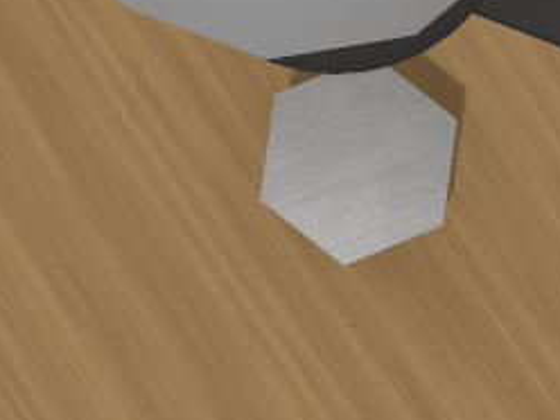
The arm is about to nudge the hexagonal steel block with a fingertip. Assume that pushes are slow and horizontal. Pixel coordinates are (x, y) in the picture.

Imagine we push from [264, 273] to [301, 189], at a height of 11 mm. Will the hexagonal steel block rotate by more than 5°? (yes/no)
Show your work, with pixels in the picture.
In the picture, it goes mostly up.
The center of mass is at [361, 159].
The push's line passes left of the center of mass.
Pushing up, left of the center of mass, turns it clockwise.
Answer: yes
